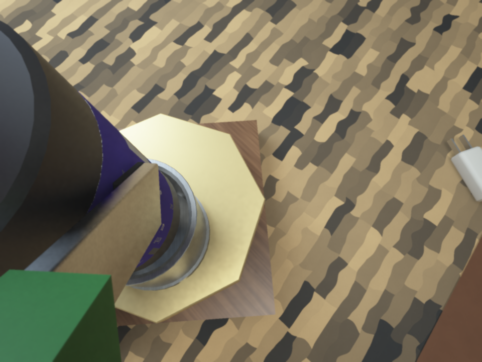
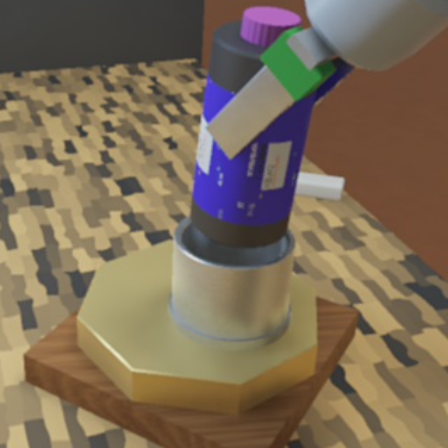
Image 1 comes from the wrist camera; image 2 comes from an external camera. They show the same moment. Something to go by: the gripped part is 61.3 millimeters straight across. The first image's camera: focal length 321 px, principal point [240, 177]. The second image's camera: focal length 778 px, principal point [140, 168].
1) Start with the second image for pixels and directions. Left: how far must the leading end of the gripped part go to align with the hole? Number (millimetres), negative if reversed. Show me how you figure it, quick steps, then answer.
Leading end at [238, 221], hole at [234, 235]
Gap along the axis ≈ 10.9 mm
Pushed straight in, it lands at [237, 236]
Its miss has a component of 2.9 px right
Scale that way ≈ 1.6 px/mm
Offset = 2.9 / 1.6 = 1.8 mm
So: 1.8
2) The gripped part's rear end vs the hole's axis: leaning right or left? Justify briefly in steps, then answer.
Leading end at [238, 221]
50 mm back along its center line: [249, 151]
If it were straight, that would be at [243, 148]
The difference has a component of 6.6 px right
At about 1.7 px/mm, that's 6.6 / 1.7 = 3.9 mm
Its rear end leans asin(3.9 / 50) = 4° that way, so its leading end points left
So: Right
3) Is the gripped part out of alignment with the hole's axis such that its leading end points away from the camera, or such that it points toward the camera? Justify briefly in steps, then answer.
If it were straight, the gripped part would be seen about 61° from end-on
It's seen about 57° from end-on
Its rear end leans 61 - 57 = 4° toward the camera, so its leading end points away from the camera
So: Away
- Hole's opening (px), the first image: [132, 217]
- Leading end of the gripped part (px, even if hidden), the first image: [126, 216]
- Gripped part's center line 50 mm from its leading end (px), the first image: [79, 200]
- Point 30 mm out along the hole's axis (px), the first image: [112, 203]
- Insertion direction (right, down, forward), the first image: [0.01, 0.34, 0.94]
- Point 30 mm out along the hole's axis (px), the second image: [237, 193]
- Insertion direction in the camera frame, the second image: [-0.01, 0.90, 0.43]
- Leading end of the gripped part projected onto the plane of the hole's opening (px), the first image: [132, 220]
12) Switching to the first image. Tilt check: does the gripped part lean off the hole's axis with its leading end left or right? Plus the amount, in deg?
Right, 1°
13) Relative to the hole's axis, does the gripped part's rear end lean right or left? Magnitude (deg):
Left, 1°
